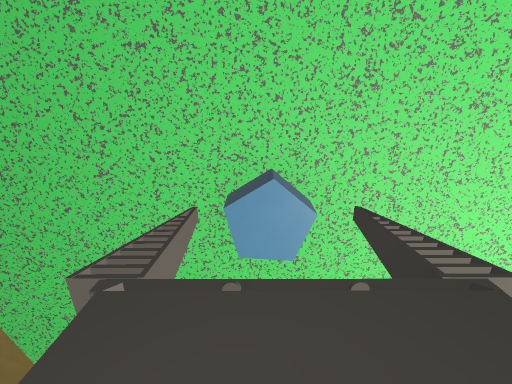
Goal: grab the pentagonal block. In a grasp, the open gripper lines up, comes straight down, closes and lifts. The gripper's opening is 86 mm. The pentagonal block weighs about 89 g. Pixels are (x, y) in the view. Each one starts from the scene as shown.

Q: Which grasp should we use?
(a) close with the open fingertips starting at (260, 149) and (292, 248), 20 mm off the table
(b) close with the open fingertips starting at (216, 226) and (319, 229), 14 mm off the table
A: (b)
